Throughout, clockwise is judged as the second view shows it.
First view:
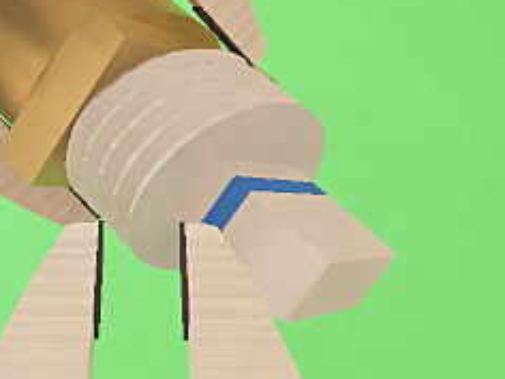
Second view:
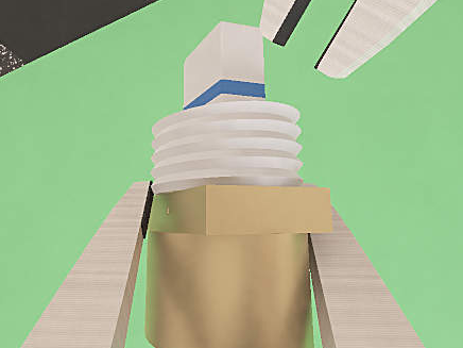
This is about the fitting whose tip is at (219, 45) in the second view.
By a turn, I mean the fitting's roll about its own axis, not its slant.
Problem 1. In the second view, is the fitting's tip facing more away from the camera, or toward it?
Away
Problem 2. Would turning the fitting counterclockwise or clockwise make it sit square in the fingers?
Counterclockwise
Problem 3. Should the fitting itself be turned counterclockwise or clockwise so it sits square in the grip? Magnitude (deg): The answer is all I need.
Counterclockwise, 22.8°
